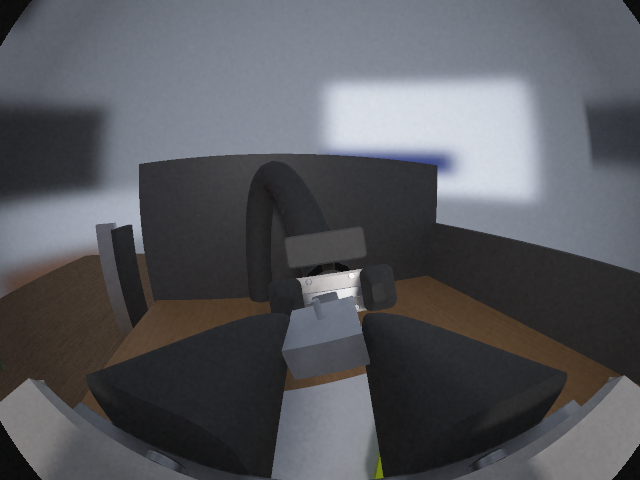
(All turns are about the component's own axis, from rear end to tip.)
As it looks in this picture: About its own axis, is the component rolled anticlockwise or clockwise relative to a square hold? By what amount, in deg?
anticlockwise, 16 degrees
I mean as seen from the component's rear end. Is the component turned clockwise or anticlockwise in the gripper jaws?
anticlockwise
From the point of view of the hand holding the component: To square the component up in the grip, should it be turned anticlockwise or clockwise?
clockwise
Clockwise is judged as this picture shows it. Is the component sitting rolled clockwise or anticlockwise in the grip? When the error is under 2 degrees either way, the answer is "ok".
anticlockwise
